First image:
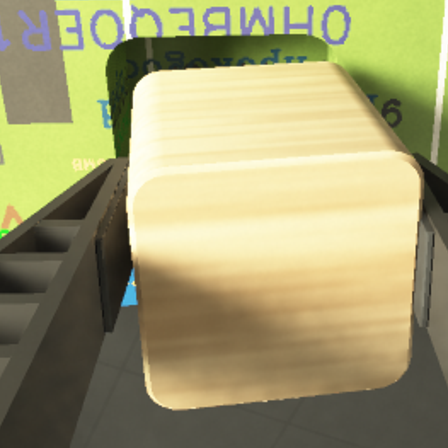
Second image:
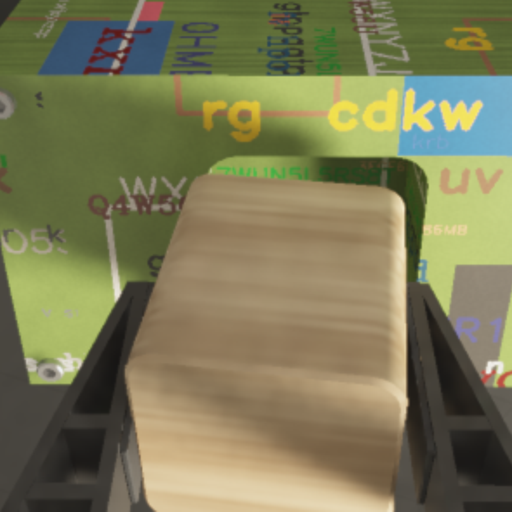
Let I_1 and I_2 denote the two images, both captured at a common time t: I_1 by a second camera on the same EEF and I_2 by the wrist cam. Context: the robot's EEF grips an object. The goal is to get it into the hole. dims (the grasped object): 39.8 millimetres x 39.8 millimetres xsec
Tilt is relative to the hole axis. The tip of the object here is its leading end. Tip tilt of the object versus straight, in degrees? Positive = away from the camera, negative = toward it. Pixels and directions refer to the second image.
-3°

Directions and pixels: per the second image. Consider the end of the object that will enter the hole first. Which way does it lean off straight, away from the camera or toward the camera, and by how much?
Toward the camera, 3°

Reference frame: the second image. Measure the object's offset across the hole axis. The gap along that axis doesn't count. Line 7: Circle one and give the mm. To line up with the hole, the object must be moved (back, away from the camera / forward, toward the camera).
Back, away from the camera, 2.3 mm

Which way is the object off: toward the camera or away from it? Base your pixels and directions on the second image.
Toward the camera, 2.3 mm.

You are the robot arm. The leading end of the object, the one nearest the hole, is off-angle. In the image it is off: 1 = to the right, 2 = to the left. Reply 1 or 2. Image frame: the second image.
1

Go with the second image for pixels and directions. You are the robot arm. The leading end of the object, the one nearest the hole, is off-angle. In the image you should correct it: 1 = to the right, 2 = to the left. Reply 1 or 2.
2

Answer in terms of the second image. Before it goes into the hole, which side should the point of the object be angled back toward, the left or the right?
It should be angled back toward the left.

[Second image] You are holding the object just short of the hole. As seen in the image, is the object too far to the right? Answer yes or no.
No

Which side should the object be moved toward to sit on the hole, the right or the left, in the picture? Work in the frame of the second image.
right

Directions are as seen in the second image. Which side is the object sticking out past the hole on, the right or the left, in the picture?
left
